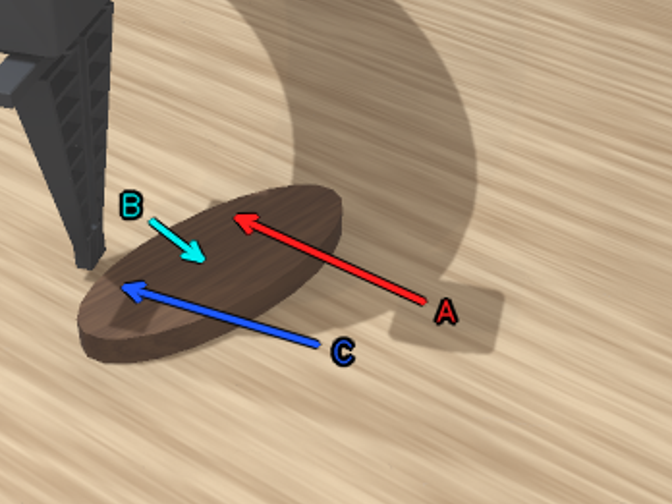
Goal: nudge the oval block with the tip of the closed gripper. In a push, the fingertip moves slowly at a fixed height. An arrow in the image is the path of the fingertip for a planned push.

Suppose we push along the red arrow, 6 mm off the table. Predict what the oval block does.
It slides, and turns counterclockwise by about 35° (seen from above).
